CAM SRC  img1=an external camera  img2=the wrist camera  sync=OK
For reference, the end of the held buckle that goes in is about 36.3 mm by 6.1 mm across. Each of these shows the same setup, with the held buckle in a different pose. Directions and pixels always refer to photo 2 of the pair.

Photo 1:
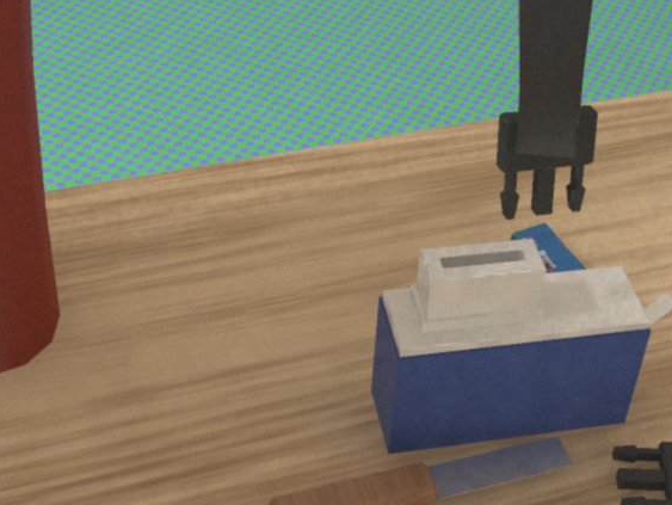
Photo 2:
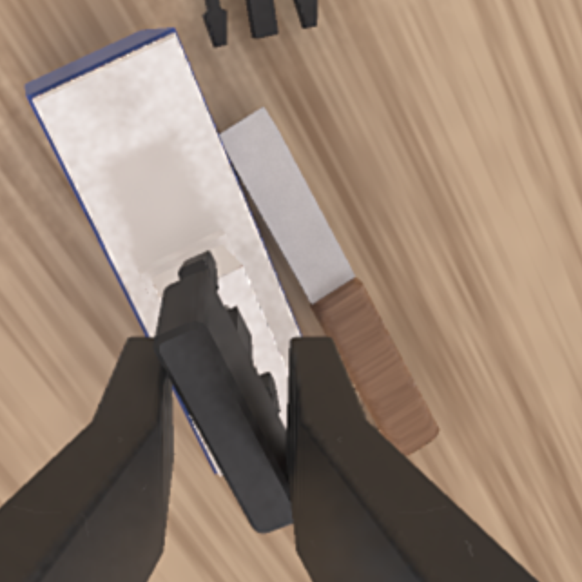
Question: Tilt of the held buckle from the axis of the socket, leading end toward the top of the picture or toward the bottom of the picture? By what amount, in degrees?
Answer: 6° up
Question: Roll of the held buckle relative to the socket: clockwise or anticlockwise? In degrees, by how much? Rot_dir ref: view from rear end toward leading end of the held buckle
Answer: 2° anticlockwise
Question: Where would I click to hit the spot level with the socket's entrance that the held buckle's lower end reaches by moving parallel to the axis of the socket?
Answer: [208, 294]

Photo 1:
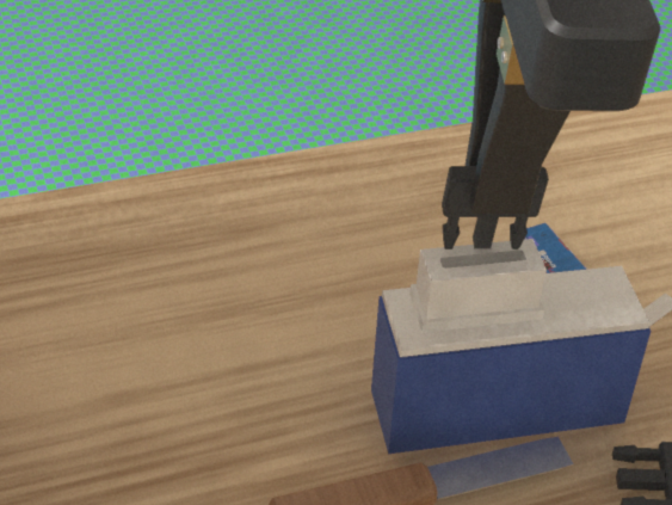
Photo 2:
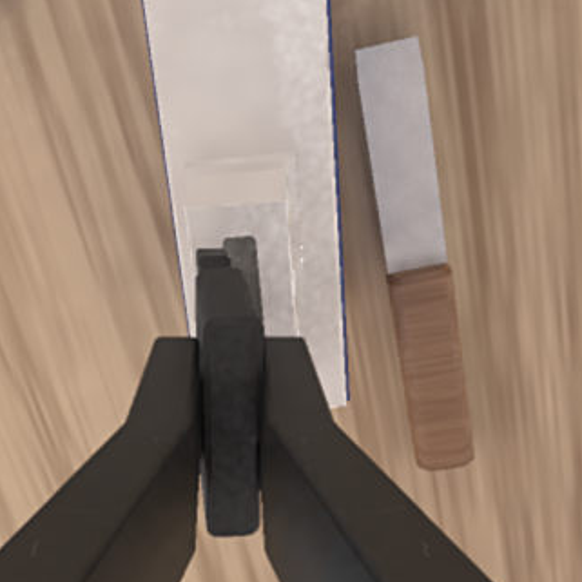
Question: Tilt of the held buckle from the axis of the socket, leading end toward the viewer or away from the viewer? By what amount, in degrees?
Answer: 2° away
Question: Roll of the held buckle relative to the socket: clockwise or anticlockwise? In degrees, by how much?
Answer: 6° clockwise
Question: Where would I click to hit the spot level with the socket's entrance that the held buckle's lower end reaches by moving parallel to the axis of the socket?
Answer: [212, 321]

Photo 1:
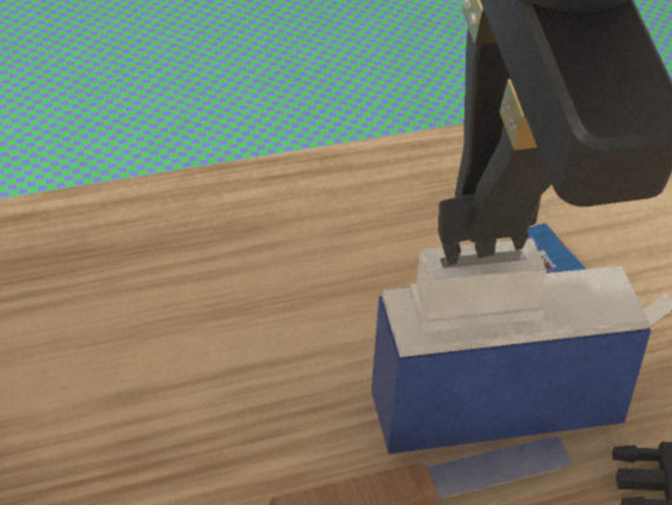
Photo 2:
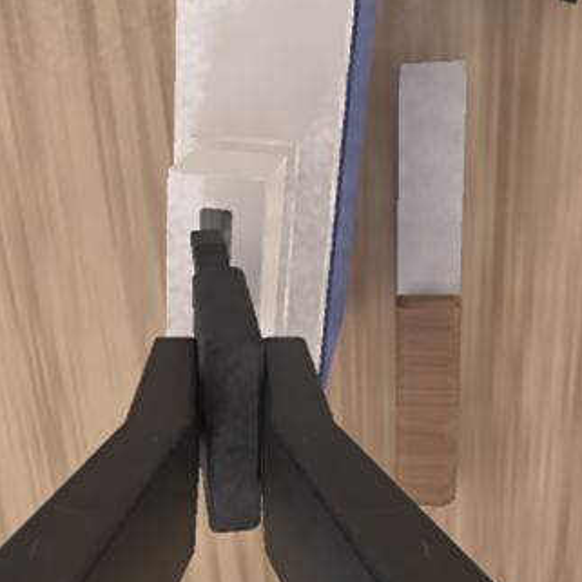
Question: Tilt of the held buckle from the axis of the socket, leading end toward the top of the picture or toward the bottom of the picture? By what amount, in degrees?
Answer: 9° up
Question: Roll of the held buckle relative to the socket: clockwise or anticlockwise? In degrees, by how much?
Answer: 2° anticlockwise
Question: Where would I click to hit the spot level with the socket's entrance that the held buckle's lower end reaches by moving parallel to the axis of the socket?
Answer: [212, 296]
